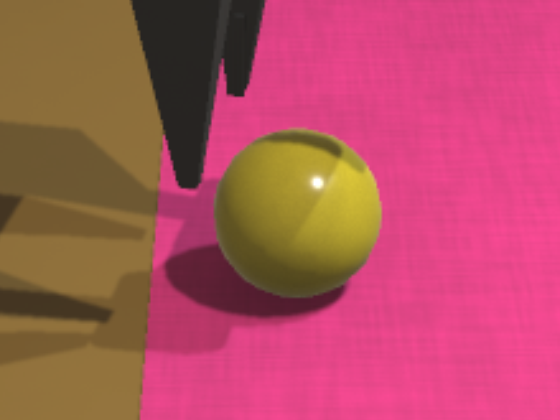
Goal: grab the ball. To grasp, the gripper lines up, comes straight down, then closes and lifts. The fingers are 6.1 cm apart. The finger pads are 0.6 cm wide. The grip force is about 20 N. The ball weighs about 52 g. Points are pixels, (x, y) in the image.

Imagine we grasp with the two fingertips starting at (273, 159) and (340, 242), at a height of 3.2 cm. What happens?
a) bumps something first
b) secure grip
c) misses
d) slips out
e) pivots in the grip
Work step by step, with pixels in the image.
Way in: clear.
The fingers overlap it by 2.3 cm from their tips.
Width at the pads: 5.3 cm
Once gripped, the pads press on it about 10° from head-on.
Weight: about 52 g
Center of mass: (297, 212), 0.3 cm horizontally from the middle of where it's gripped
The pads can hold that.
Answer: b
